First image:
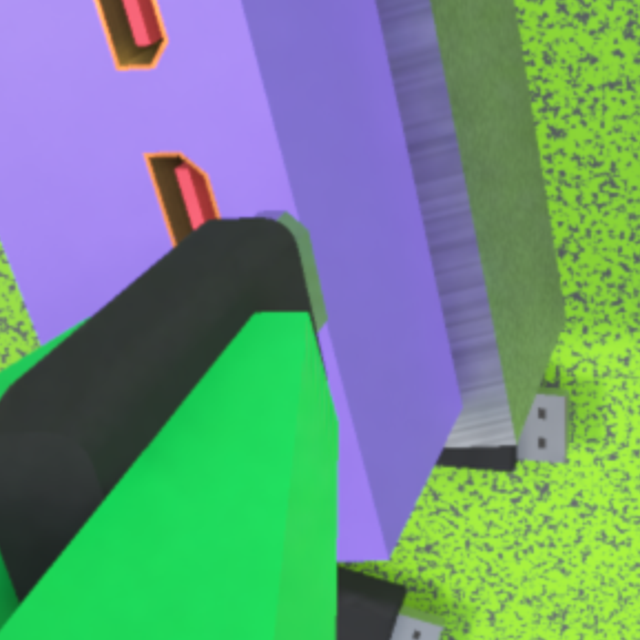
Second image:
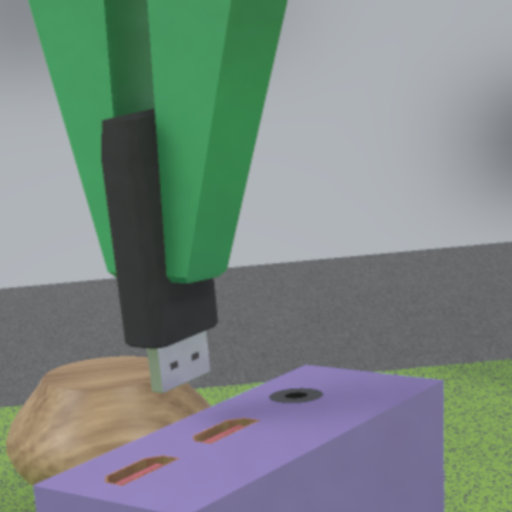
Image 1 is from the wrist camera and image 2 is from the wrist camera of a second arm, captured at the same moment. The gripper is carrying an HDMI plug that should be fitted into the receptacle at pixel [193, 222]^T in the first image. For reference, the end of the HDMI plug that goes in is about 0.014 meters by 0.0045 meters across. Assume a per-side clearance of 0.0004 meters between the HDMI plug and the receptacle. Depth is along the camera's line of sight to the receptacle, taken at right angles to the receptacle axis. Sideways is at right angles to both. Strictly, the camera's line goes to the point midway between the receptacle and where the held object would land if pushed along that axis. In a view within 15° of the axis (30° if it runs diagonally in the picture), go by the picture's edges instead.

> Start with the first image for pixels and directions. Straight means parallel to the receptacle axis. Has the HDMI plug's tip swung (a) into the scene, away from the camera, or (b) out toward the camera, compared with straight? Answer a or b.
a

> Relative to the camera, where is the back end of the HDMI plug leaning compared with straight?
Toward the camera

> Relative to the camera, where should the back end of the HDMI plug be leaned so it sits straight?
Away from the camera

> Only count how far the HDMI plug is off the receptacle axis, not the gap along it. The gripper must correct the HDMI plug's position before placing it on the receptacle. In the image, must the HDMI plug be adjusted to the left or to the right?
To the left

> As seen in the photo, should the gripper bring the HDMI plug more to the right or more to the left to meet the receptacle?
It should bring it more to the left.

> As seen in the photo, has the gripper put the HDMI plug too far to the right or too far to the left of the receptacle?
It has put it too far to the right.
